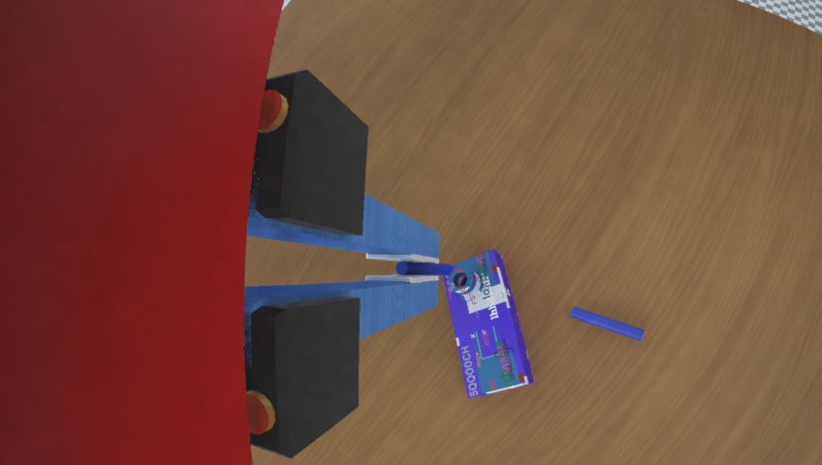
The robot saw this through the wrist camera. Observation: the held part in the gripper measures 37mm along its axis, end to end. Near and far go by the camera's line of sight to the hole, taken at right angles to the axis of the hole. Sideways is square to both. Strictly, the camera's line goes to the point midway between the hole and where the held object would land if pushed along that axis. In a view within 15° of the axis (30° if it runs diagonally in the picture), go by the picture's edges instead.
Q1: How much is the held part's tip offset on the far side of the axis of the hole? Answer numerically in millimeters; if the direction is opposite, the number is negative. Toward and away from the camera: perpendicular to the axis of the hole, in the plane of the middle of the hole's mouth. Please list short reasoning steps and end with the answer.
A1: Tip at [447, 269], hole at [460, 279]
Gap along the axis ≈ 11.5 mm
Pushed straight in, it lands at [457, 275]
Its miss has a component of 4.0 px to the far side
Scale that way ≈ 1.78 px/mm
Offset = 4.0 / 1.78 = 2.2 mm
=> +2.2
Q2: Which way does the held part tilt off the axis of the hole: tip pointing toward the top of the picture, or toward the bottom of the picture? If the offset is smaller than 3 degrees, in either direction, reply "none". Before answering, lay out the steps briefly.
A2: Tip at [447, 269]
30 mm back along its center line: [411, 268]
If it were straight, that would be at [412, 250]
The difference has a component of 15.9 px toward the bottom of the picture
At about 2.52 px/mm, that's 15.9 / 2.52 = 6.3 mm
Its tail end leans asin(6.3 / 30) = 12° that way, so its tip points toward the top of the picture
=> Up
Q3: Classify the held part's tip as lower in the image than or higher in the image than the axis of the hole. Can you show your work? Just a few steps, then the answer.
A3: Tip at [447, 269], hole at [460, 279]
Gap along the axis ≈ 11.5 mm
Pushed straight in, it lands at [457, 275]
Its miss has a component of 2.5 px toward the top of the picture
Scale that way ≈ 2.05 px/mm
Offset = 2.5 / 2.05 = 1.2 mm
=> Higher
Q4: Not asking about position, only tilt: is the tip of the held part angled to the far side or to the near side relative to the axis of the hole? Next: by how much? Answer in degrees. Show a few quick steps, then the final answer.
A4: Tip at [447, 269]
30 mm back along its center line: [411, 268]
If it were straight, that would be at [412, 250]
The difference has a component of 6.6 px to the near side
At about 2.02 px/mm, that's 6.6 / 2.02 = 3.3 mm
Its tail end leans asin(3.3 / 30) = 6° that way, so its tip points to the far side
=> 6 degrees to the far side
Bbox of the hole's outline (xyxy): [453, 272, 466, 286]
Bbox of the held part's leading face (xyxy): [441, 263, 452, 275]
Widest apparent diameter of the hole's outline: 15 px
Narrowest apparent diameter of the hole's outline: 13 px
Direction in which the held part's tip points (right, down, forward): [0.55, 0.08, 0.83]
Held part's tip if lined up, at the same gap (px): [449, 273]
